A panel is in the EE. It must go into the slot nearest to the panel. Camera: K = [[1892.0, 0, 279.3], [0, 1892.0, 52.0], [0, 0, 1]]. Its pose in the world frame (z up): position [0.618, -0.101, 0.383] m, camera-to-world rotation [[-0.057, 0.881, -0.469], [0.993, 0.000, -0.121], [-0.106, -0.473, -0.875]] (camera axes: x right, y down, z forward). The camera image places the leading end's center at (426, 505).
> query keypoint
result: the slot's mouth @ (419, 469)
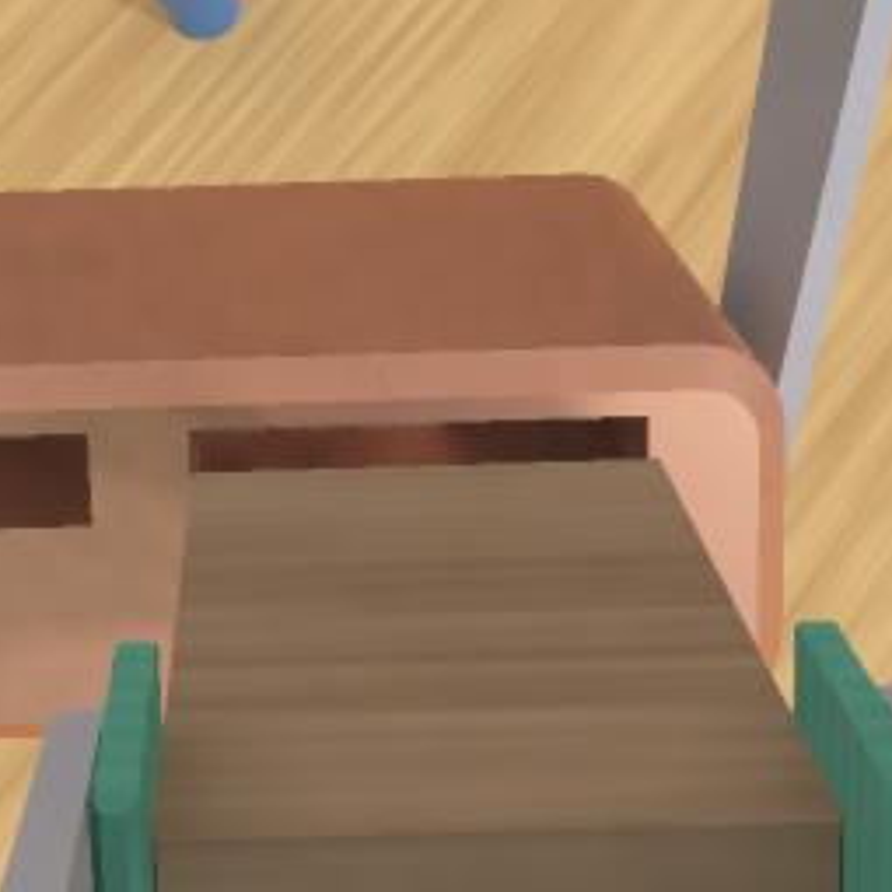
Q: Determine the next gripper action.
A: It's lined up and straight, so guide it straight in.
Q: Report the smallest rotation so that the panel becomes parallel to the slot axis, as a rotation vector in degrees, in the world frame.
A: [0, 0, 0]
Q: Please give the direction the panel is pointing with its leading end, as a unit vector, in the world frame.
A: [-0.61, -0.12, -0.78]
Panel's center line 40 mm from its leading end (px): (493, 860)
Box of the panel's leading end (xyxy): [192, 457, 659, 553]
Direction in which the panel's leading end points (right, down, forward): [0.00, -0.17, 0.98]
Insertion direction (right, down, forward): [0.00, -0.17, 0.98]
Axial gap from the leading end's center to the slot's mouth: 6.2 mm
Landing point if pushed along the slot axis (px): (419, 469)
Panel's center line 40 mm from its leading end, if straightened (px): (493, 860)
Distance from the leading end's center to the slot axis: 0.0 mm
